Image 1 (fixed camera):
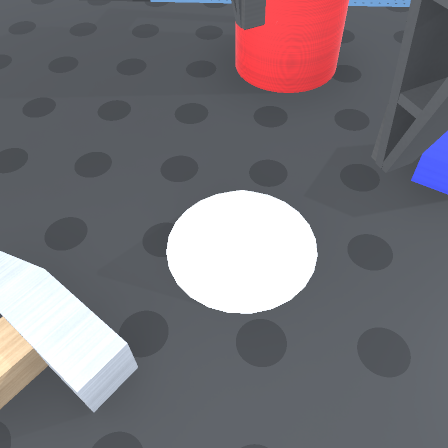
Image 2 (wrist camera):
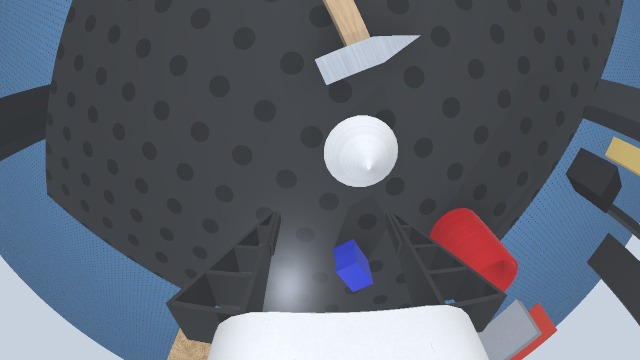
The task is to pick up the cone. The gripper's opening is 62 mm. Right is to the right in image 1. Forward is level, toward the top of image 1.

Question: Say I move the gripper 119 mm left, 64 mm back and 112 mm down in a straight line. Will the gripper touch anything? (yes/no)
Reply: yes
